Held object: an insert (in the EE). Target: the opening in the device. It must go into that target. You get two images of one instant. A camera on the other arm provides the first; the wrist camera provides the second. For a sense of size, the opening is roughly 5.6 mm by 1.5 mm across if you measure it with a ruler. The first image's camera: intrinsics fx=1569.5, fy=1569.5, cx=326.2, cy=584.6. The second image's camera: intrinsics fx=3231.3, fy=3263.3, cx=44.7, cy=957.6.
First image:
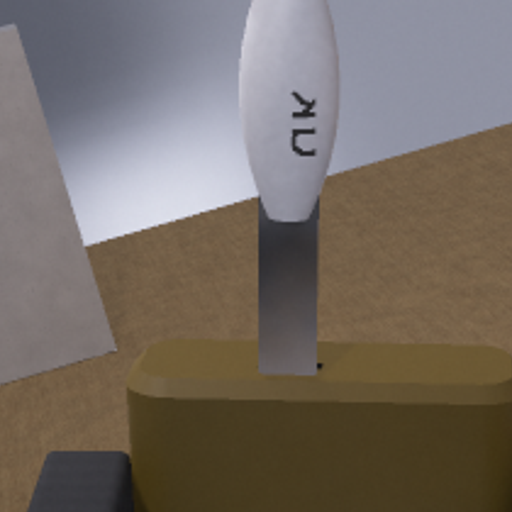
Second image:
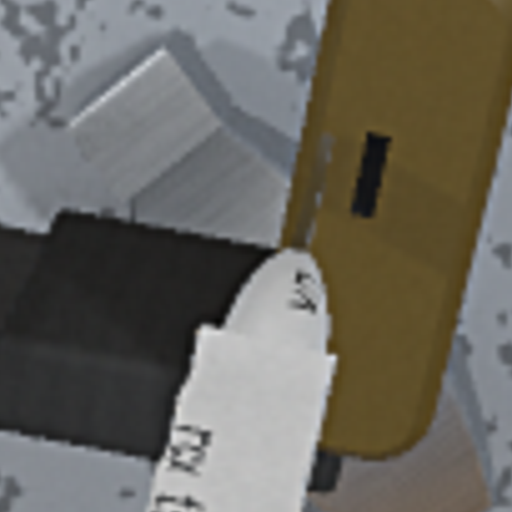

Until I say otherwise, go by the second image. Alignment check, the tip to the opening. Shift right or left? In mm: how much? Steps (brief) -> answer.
Tip at [321, 169], opening at [370, 175]
Gap along the axis ≈ 0.5 mm
Pushed straight in, it lands at [322, 165]
Its miss has a component of 49.1 px left
Scale that way ≈ 16.02 px/mm
Offset = 49.1 / 16.02 = 3.1 mm
Answer: Right, 3.1 mm
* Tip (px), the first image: [287, 372]
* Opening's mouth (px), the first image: [290, 365]
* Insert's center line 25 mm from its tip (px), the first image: [289, 69]
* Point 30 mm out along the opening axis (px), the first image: [286, 2]
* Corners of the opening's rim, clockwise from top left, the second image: [367, 131], [391, 136], [373, 219], [349, 213]
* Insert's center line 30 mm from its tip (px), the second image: [254, 418]
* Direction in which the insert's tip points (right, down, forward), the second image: [0.19, -0.64, 0.75]
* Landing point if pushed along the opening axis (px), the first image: [287, 378]
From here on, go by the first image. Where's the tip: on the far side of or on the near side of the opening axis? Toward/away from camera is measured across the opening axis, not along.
Near side
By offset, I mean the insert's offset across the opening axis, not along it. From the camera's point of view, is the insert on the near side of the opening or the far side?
The near side.
